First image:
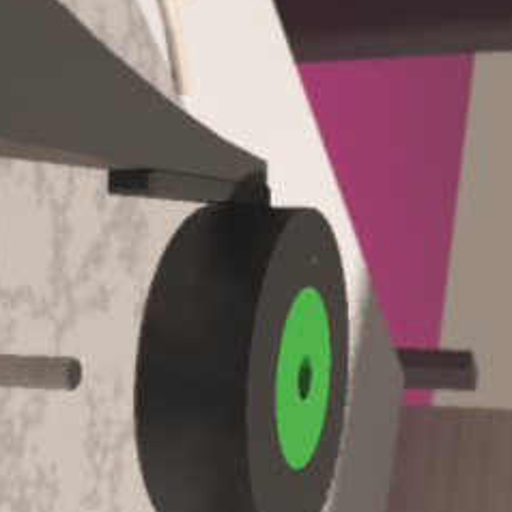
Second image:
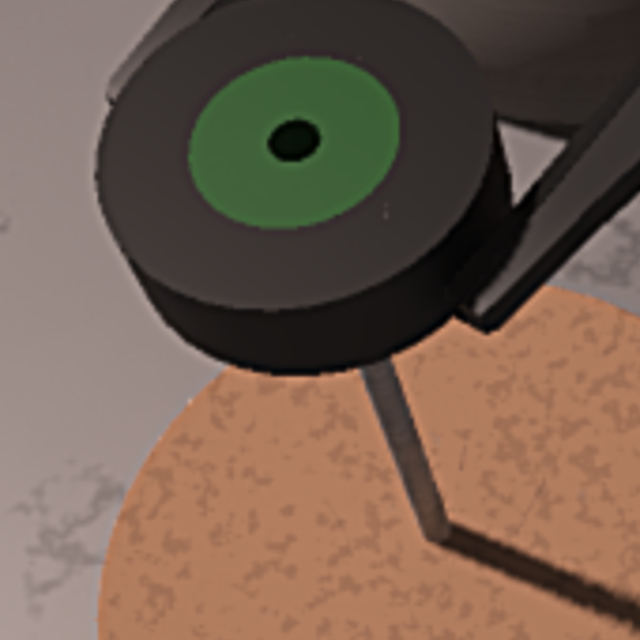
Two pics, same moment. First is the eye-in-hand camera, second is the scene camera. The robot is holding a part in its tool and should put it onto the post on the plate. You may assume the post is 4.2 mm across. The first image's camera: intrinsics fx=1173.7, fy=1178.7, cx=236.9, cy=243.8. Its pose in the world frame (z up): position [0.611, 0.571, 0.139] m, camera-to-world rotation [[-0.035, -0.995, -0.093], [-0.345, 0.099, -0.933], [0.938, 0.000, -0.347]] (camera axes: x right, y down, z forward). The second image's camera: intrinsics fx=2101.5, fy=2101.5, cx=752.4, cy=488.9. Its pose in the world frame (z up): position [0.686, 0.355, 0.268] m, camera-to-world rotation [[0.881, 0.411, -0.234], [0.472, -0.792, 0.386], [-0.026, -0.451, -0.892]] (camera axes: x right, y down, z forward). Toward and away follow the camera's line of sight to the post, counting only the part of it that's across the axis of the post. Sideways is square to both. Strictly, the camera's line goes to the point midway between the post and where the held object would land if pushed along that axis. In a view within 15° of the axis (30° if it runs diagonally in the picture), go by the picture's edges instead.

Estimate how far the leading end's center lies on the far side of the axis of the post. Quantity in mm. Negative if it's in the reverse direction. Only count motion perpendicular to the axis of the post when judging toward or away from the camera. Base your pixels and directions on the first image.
0.1
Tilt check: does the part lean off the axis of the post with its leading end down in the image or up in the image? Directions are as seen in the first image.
up
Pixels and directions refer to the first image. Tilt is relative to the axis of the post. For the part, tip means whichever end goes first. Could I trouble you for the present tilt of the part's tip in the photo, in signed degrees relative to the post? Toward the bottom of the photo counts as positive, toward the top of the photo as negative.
-2°
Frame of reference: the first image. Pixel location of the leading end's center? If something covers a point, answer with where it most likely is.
(201, 369)
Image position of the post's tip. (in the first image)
(75, 373)
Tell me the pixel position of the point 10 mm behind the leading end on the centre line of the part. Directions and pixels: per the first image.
(280, 375)
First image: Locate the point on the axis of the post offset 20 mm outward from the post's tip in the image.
(224, 380)
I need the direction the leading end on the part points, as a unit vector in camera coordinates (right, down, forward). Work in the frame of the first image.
[-0.94, -0.04, 0.35]
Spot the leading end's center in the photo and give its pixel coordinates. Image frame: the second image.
(325, 217)
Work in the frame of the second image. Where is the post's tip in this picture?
(350, 297)
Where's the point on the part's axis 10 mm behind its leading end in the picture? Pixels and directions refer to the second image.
(301, 159)
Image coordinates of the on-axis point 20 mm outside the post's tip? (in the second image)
(312, 194)
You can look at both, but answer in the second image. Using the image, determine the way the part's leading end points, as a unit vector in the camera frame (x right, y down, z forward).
[0.06, 0.47, 0.88]
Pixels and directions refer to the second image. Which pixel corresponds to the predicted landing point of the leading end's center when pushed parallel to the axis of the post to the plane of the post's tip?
(357, 303)
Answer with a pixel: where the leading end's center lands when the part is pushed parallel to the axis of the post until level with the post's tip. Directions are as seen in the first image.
(76, 364)
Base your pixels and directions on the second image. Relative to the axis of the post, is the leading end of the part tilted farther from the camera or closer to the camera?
closer
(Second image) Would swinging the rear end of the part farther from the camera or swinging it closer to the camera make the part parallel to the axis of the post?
closer
